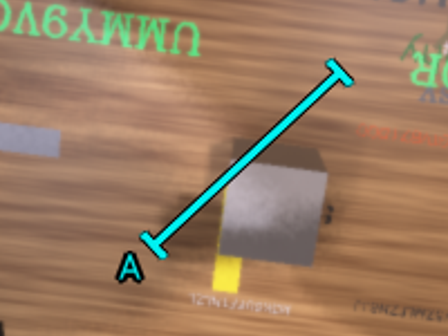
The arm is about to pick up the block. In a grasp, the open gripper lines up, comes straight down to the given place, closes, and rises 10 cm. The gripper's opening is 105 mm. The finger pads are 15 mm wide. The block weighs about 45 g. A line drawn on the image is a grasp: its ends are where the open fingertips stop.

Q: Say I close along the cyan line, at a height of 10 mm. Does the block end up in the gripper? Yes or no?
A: No
